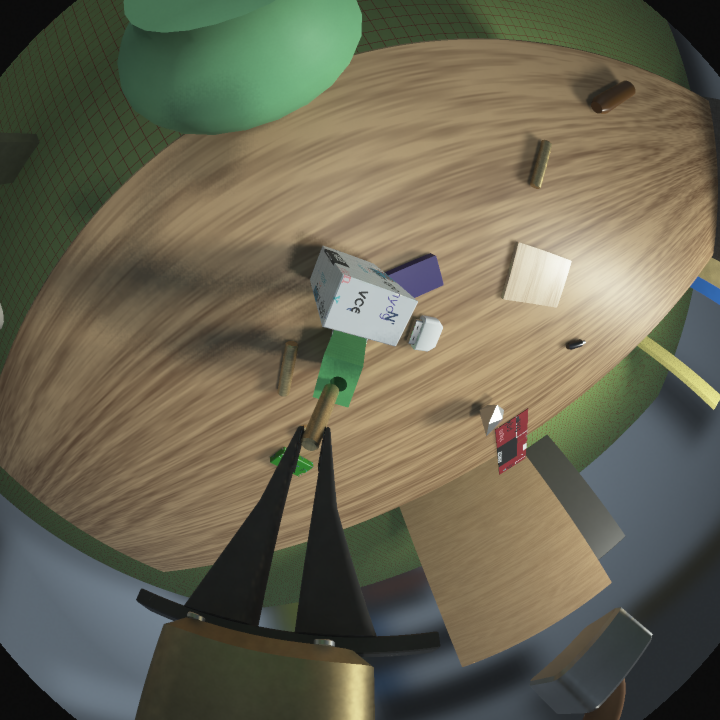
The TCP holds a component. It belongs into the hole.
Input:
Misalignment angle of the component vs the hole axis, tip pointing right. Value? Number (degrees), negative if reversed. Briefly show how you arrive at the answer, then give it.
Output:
Tip at (331, 388)
30 mm back along its center line: (318, 421)
If it were straight, that would be at (323, 417)
The difference has a component of 3.9 px left
At about 1.75 px/mm, that's 3.9 / 1.75 = 2.2 mm
Its rear end leans asin(2.2 / 30) = 4° that way, so its tip points right
Answer: 4

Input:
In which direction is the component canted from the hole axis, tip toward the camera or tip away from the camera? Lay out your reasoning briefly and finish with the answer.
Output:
Tip at (331, 388)
30 mm back along its center line: (318, 421)
If it were straight, that would be at (323, 417)
The difference has a component of 5.1 px away from the camera
At about 1.31 px/mm, that's 5.1 / 1.31 = 3.9 mm
Its rear end leans asin(3.9 / 30) = 7° that way, so its tip points toward the camera
Answer: Toward

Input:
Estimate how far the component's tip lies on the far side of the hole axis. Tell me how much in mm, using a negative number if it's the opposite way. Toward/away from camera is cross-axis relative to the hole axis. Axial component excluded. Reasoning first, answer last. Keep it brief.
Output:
Tip at (331, 388), hole at (338, 384)
Gap along the axis ≈ 2.7 mm
Pushed straight in, it lands at (332, 386)
Its miss has a component of 3.9 px away from the camera
Scale that way ≈ 1.26 px/mm
Offset = 3.9 / 1.26 = 3.1 mm
Answer: 3.1

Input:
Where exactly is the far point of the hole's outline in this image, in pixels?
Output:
(336, 391)

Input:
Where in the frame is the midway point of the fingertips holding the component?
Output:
(314, 430)

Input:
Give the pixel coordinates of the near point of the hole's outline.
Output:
(340, 377)

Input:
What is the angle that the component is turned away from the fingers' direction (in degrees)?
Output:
14

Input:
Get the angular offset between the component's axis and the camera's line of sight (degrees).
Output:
42

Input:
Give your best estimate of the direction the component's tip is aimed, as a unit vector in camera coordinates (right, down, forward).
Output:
[0.18, -0.54, 0.82]

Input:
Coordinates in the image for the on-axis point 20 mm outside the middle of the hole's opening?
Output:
(333, 402)
